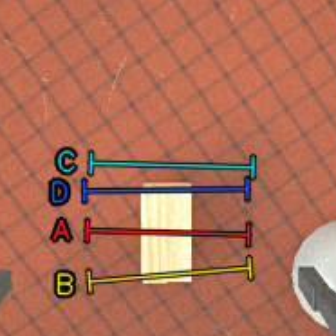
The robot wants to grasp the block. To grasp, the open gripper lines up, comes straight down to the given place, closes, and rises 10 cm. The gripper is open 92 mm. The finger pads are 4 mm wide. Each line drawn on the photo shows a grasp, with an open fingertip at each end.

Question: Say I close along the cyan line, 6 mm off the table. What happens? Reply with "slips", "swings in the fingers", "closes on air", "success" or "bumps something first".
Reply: closes on air
